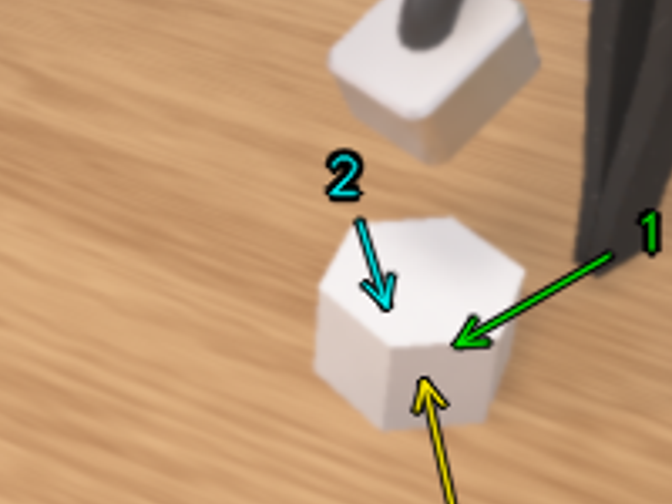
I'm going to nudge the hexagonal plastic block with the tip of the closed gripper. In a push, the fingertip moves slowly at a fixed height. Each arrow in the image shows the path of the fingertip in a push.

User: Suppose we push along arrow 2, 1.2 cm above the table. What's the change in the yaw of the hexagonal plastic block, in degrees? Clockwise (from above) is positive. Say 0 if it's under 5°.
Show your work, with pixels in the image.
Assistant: The push goes from [359, 221] to [386, 305].
In the image, it goes mostly down.
The center of mass is at [417, 321]. Projected to the push's height, it's at [416, 333].
The push's line passes left of the center of mass.
Pushing down, left of the center of mass, turns it counterclockwise.
Answer: -23
